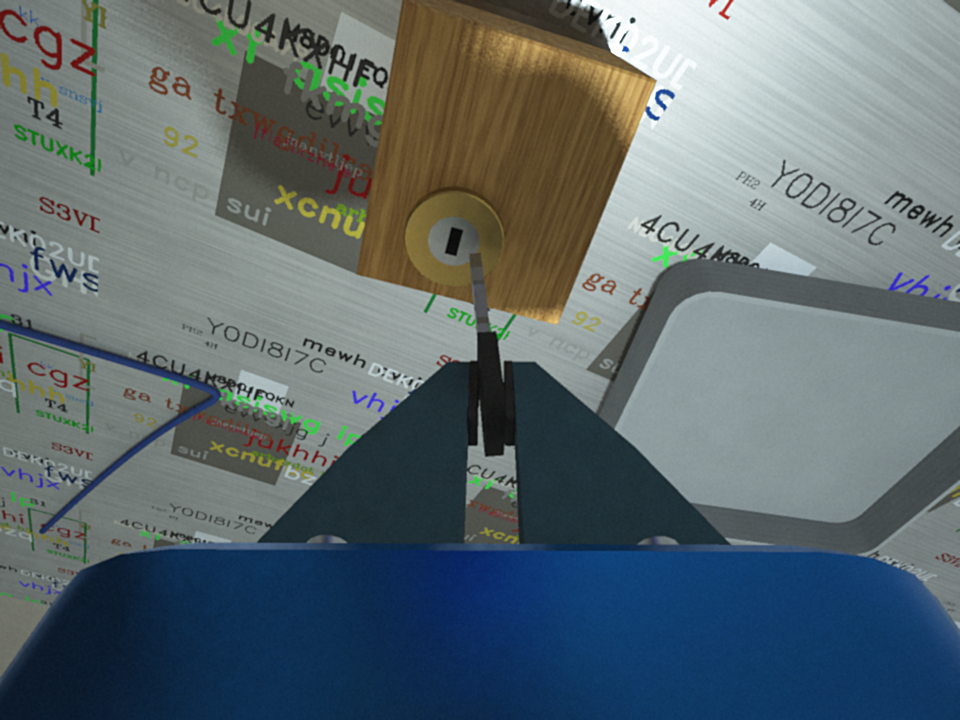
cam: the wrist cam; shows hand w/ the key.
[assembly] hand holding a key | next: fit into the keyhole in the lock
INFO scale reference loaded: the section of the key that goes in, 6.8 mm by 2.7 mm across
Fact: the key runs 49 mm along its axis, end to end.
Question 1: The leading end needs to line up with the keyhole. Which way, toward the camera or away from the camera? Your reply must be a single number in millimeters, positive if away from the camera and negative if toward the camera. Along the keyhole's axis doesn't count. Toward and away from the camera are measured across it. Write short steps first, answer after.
Leading end at [475, 256], keyhole at [453, 241]
Gap along the axis ≈ 7.2 mm
Pushed straight in, it lands at [475, 244]
Its miss has a component of 0.4 px away from the camera
Scale that way ≈ 3.79 px/mm
Offset = 0.4 / 3.79 = 0.1 mm
=> -0.1
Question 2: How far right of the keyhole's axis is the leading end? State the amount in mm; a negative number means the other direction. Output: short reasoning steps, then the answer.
Leading end at [475, 256], keyhole at [453, 241]
Gap along the axis ≈ 7.2 mm
Pushed straight in, it lands at [475, 244]
Its miss has a component of 22.1 px right
Scale that way ≈ 4.03 px/mm
Offset = 22.1 / 4.03 = 5.5 mm
=> 5.5
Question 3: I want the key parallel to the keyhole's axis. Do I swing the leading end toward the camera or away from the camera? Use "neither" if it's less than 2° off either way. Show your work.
Leading end at [475, 256]
30 mm back along its center line: [486, 358]
If it were straight, that would be at [471, 319]
The difference has a component of 43.6 px away from the camera
At about 4.22 px/mm, that's 43.6 / 4.22 = 10.3 mm
Its back end leans asin(10.3 / 30) = 20° that way, so its leading end points toward the camera
=> away
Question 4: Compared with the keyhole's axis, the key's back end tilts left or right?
right
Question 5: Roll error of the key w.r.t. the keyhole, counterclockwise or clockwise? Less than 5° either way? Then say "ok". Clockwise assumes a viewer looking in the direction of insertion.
counterclockwise
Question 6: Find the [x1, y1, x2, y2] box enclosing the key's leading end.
[469, 252, 480, 259]
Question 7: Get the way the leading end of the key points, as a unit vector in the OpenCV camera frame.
[-0.08, -0.82, 0.57]
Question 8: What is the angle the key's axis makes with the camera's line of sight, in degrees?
45°
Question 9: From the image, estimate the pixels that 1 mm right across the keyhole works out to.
4.0
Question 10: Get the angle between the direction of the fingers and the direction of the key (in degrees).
22°
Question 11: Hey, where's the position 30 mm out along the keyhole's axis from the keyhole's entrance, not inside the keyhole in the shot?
[446, 298]
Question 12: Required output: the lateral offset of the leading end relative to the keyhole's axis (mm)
5.5 mm
